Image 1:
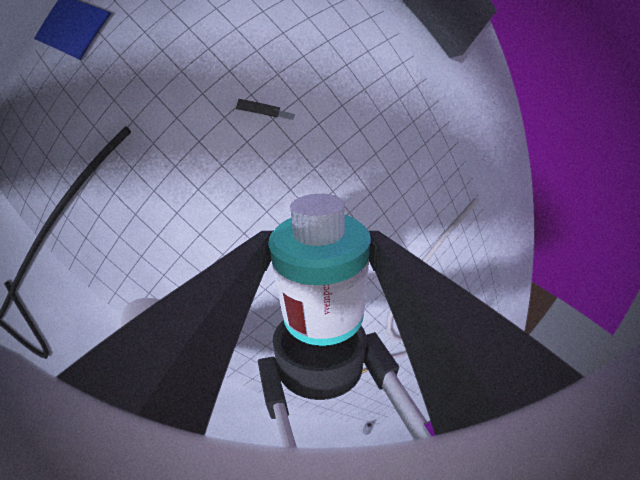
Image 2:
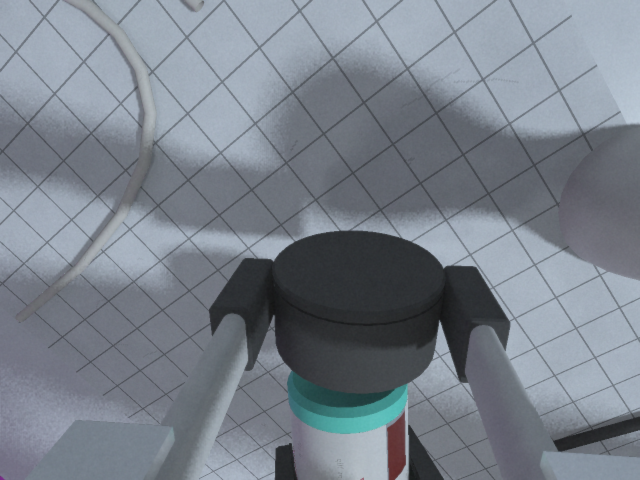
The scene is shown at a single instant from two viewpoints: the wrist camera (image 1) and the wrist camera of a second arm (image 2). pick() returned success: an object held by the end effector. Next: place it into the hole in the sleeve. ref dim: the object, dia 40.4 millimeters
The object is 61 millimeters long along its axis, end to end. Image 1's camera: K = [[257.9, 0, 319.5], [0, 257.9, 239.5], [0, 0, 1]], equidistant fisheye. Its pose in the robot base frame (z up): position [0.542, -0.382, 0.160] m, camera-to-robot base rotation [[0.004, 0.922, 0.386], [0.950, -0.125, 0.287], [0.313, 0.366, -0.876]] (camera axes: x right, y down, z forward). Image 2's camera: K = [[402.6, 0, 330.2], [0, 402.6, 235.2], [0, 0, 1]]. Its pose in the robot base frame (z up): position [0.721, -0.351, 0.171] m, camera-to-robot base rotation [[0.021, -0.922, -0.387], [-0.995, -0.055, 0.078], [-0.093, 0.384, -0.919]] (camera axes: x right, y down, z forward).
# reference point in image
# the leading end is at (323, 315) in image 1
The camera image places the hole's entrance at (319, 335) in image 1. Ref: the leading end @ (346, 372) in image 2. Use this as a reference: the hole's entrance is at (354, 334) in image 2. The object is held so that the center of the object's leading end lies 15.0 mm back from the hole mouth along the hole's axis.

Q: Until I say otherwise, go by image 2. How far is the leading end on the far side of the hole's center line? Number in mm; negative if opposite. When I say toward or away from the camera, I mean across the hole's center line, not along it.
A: -1
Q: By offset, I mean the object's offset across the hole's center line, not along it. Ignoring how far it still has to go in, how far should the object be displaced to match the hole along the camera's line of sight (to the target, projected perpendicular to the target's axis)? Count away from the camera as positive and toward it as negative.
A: +1 mm
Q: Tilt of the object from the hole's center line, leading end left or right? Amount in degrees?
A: 5.1 degrees left
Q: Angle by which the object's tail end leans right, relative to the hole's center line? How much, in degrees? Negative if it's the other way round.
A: 5.1
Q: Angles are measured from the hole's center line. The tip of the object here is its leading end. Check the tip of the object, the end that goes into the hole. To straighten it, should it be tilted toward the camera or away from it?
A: Toward the camera
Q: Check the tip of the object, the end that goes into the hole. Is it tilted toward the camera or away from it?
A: Away from it
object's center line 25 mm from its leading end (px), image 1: (321, 278)
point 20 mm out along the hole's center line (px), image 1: (318, 306)
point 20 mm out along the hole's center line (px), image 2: (352, 381)
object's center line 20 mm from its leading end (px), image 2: (349, 422)
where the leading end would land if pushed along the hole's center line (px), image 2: (348, 336)
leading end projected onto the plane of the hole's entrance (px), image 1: (323, 336)
